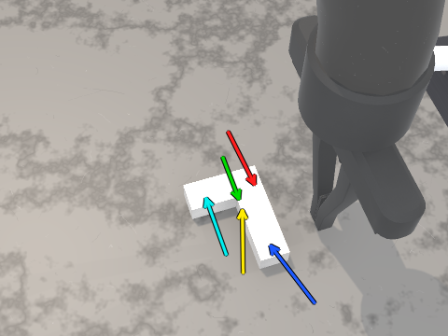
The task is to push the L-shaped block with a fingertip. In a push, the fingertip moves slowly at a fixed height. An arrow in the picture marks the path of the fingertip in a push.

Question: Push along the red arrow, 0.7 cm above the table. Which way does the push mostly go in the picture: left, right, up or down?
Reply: down

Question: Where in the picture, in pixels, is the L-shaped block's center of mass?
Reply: [242, 209]

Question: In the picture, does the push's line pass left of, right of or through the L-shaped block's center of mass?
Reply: Right of it

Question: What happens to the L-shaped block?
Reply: It slides, and turns clockwise by about 15° (seen from above).
